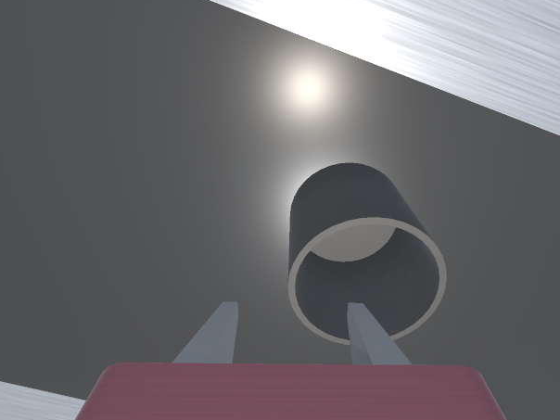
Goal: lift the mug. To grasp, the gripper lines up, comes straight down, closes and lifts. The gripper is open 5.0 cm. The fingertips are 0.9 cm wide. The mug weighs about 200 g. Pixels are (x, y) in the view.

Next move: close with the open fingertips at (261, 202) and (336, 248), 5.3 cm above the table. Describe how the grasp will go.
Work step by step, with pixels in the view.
Way in: clear.
The fingers overlap it by 2.7 cm from their tips.
Width at the pads: 0.6 cm
Once gripped, the pads press on it head-on.
Weight: about 200 g
Center of mass: (355, 248), 4.2 cm horizontally from the middle of where it's gripped
The pads can hold that.
Answer: It's held firmly, and lifts cleanly.
